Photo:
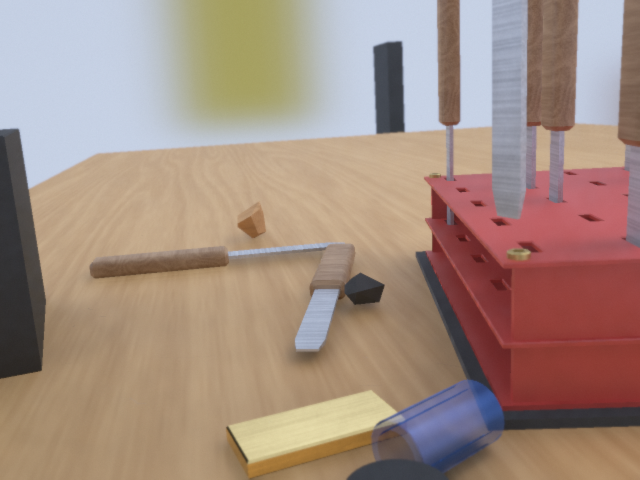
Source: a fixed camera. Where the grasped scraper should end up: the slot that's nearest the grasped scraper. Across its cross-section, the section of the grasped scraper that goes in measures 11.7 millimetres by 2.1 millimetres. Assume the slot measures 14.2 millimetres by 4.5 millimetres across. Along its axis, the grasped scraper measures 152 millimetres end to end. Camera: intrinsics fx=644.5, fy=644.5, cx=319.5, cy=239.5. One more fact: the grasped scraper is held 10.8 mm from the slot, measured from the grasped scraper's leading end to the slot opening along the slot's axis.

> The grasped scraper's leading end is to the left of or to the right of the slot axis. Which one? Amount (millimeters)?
6.4 mm left
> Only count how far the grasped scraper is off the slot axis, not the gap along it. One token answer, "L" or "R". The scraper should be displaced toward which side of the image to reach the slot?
R
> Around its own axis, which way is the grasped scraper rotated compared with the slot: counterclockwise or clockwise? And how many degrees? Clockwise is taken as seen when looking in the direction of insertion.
29° counterclockwise
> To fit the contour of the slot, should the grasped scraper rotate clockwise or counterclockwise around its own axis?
Clockwise
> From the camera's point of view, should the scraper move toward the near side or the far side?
Toward the far side.
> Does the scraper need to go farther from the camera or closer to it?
Farther from the camera, by 9.0 mm.
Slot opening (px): [530, 246]
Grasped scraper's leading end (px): [508, 217]
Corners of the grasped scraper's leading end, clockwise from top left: [497, 215], [500, 215], [520, 218], [517, 219]
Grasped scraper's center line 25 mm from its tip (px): [508, 130]
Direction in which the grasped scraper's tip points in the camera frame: [0.05, 0.98, 0.19]
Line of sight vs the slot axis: 76°
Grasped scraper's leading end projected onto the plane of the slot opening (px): [508, 253]
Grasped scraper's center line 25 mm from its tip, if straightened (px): [509, 130]
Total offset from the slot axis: 11.0 mm
